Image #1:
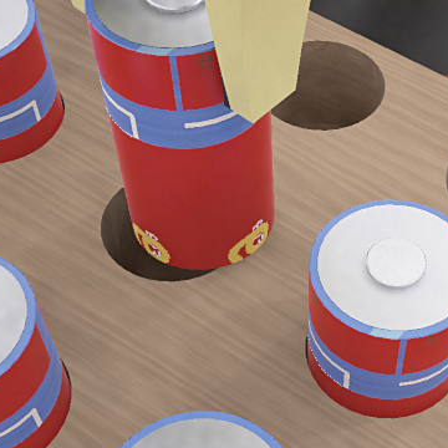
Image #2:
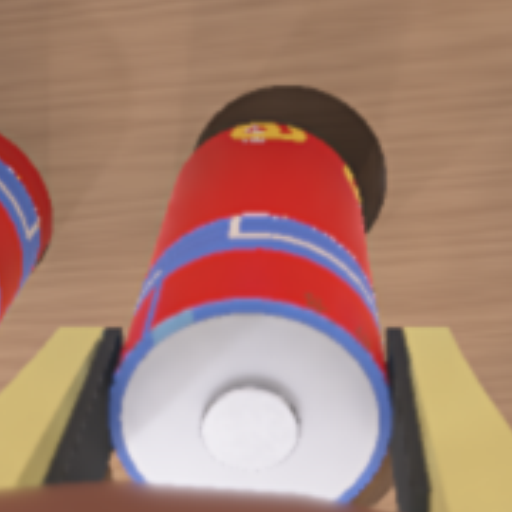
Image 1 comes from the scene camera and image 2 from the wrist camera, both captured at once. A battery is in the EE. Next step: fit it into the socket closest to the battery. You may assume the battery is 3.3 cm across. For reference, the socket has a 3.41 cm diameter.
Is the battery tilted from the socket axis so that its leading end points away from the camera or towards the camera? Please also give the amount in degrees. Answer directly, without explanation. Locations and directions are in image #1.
towards, 1°
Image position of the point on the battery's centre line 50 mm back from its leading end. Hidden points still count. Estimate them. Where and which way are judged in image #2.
(254, 372)
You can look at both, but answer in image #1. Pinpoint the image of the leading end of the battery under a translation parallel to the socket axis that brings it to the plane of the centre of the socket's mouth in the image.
(204, 217)
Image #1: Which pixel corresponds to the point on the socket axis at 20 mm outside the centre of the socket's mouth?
(165, 163)
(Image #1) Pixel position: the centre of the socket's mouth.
(174, 222)
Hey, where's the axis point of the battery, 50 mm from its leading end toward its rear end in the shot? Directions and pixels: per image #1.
(182, 43)
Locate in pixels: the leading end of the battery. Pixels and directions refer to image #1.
(204, 215)
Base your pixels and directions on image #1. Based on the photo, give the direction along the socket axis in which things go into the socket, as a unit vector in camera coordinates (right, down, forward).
[-0.05, 0.57, 0.82]
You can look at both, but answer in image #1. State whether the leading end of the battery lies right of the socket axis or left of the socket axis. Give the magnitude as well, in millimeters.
right, 7 mm
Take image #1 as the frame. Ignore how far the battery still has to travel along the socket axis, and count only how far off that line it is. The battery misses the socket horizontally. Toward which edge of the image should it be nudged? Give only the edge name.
left
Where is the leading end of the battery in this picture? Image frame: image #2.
(265, 213)
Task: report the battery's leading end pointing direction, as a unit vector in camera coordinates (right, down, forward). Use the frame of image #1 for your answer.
[-0.04, 0.59, 0.81]
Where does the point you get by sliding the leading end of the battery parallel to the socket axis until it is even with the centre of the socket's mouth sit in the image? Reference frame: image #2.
(266, 211)
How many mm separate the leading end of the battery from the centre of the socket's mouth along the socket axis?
1 mm
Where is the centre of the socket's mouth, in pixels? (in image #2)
(288, 181)
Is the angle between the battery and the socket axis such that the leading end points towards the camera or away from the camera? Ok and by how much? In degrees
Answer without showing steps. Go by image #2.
towards, 1°
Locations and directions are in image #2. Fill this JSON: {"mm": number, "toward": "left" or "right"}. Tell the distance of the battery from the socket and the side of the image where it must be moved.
{"mm": 3, "toward": "right"}
